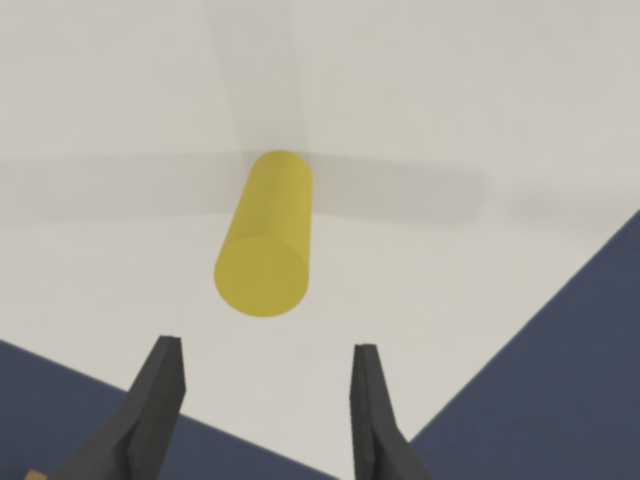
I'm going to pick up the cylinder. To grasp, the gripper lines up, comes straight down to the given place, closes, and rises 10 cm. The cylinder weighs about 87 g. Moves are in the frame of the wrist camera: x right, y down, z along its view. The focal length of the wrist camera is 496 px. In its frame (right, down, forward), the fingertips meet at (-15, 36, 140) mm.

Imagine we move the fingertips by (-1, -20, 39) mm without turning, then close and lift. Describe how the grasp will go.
The fingers miss it, and close on air.
